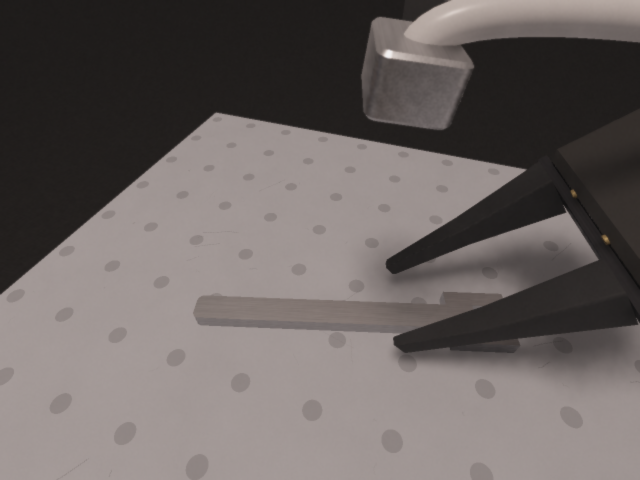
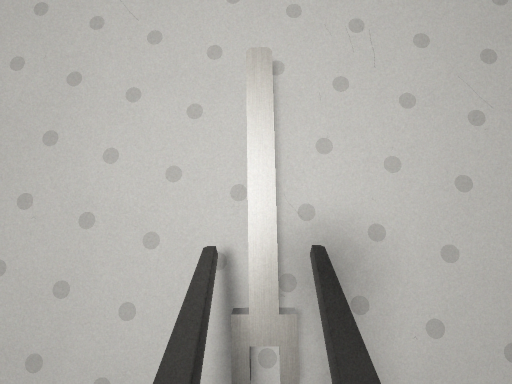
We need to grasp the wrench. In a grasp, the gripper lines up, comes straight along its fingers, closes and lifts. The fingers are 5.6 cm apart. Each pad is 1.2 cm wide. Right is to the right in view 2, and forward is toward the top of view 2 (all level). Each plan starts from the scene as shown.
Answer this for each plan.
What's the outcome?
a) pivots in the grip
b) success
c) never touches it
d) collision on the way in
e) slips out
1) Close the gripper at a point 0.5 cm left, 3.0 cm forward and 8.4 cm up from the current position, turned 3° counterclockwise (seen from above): c
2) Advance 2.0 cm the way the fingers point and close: b
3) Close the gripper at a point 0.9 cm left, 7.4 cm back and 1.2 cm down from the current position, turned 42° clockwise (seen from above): e
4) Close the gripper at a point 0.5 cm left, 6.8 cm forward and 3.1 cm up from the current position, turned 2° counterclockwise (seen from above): c
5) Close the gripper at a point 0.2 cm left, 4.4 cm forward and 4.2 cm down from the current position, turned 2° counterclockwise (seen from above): d
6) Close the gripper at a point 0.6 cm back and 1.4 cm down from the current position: b
